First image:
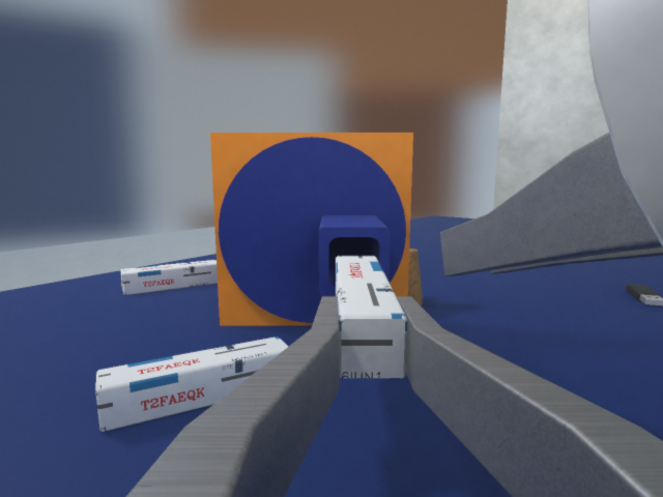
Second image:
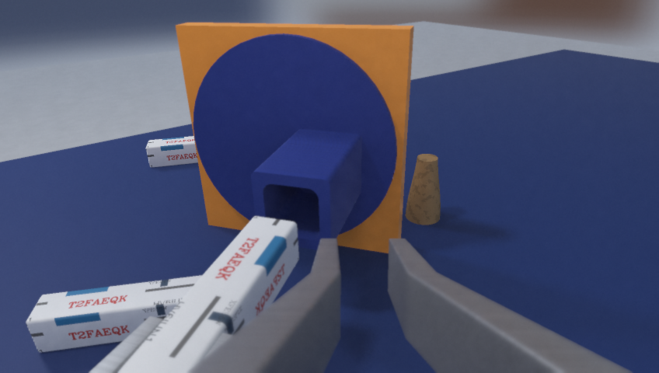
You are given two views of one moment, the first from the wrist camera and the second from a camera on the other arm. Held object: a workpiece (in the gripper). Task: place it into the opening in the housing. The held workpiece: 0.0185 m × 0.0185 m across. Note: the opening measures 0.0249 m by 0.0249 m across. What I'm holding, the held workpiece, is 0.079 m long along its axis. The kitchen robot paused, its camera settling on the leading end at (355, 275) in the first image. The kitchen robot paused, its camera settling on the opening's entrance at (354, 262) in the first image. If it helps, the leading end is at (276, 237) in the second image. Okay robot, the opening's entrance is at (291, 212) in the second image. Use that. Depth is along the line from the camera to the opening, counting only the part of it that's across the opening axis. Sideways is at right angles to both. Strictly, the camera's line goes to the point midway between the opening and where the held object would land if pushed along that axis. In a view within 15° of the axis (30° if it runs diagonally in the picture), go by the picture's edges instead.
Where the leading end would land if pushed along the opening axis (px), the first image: (354, 267)
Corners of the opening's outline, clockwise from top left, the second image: (262, 182), (318, 189), (320, 241), (266, 233)
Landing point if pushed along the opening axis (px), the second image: (291, 217)
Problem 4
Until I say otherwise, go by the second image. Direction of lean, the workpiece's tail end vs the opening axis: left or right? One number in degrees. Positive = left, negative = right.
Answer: 0
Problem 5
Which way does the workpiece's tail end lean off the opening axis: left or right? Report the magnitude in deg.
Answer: 0°
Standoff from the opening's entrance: 16.1 mm
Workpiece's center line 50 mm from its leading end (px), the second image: (212, 326)
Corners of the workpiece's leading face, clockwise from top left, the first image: (337, 257), (375, 257), (374, 293), (337, 293)
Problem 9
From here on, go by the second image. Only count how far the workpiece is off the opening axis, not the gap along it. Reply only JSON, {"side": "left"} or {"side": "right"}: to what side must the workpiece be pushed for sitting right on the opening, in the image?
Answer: {"side": "left"}
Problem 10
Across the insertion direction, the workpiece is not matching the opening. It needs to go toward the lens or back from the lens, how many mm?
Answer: Toward the lens, 2.2 mm.
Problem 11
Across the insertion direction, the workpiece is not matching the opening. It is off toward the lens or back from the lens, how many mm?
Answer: Back from the lens, 2.2 mm.
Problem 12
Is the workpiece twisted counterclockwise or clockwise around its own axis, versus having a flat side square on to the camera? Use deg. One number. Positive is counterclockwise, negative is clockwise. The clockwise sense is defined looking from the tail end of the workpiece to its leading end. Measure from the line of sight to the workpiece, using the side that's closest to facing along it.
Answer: 34
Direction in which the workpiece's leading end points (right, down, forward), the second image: [0.30, -0.44, 0.84]
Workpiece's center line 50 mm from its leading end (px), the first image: (364, 312)
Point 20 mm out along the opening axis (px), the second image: (272, 237)
